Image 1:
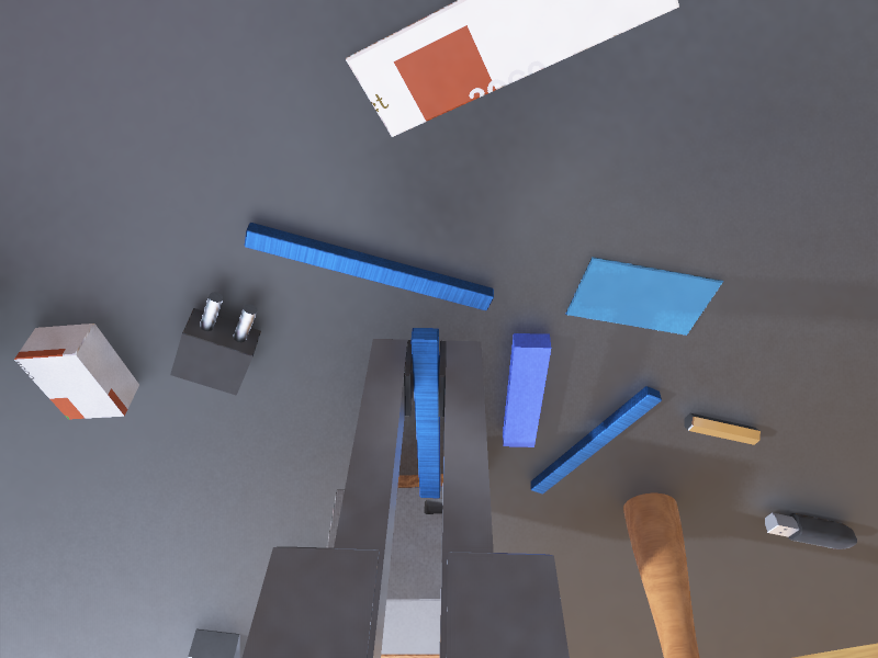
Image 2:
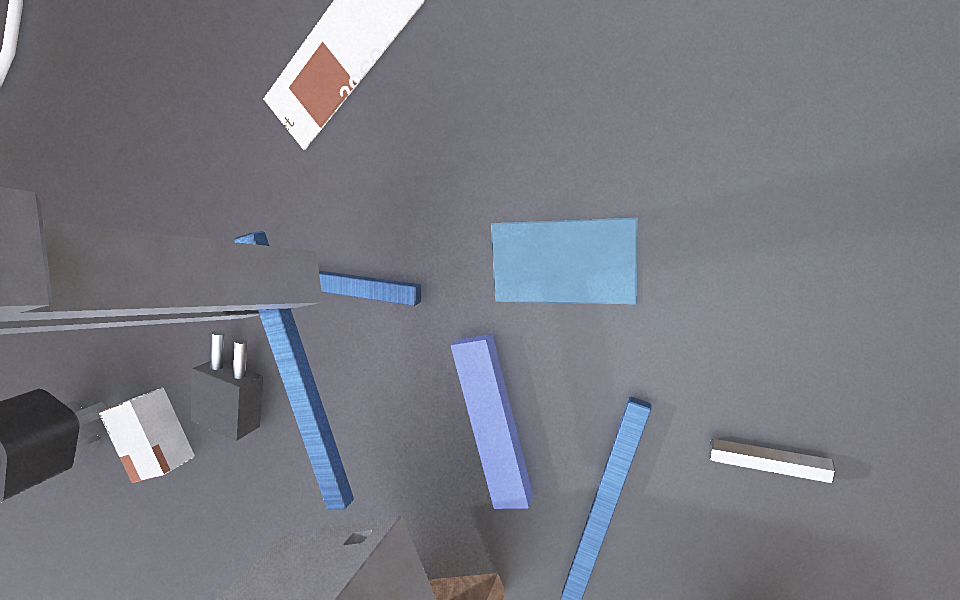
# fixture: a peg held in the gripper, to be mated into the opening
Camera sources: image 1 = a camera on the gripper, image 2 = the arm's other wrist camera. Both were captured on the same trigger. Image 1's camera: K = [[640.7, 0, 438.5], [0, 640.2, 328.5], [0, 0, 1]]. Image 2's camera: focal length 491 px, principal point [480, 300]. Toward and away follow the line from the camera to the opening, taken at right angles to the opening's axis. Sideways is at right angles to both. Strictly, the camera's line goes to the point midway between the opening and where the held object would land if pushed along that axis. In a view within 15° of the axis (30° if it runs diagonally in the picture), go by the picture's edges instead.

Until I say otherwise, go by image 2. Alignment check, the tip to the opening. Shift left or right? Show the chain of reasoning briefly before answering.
Tip at [341, 505], opening at [357, 537]
Gap along the axis ≈ 11.6 mm
Pushed straight in, it lands at [355, 539]
Its miss has a component of 2.6 px left
Scale that way ≈ 3.63 px/mm
Offset = 2.6 / 3.63 = 0.7 mm
So: Right
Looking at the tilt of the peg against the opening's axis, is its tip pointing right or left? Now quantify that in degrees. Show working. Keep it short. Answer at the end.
Tip at [341, 505]
50 mm back along its center line: [287, 347]
If it were straight, that would be at [274, 350]
The difference has a component of 12.4 px right
At about 3.8 px/mm, that's 12.4 / 3.8 = 3.3 mm
Its tail end leans asin(3.3 / 50) = 4° that way, so its tip points left
So: Left, 4°
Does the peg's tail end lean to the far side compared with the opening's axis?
No
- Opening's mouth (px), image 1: [435, 506]
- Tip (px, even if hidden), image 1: [430, 492]
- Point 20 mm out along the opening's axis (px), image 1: [427, 477]
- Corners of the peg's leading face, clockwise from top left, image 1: [422, 486], [439, 487], [438, 497], [421, 497]
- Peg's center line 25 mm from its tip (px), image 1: [429, 454]
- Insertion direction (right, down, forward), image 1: [0.13, 0.70, 0.70]
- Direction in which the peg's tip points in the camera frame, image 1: [0.01, 0.68, 0.73]
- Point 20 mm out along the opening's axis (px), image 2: [332, 478]
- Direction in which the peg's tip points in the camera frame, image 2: [0.25, 0.95, 0.17]
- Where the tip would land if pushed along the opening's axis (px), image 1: [434, 508]
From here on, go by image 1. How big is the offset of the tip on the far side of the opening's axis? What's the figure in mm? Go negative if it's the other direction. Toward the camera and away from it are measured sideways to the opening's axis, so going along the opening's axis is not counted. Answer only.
-0.9
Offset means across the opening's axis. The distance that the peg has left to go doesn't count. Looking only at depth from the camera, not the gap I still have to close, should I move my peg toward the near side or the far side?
Toward the far side.
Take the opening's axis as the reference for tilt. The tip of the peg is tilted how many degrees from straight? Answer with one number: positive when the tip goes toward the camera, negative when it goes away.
-4°
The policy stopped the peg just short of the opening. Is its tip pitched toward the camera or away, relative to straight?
Its tip is pitched away from the camera.
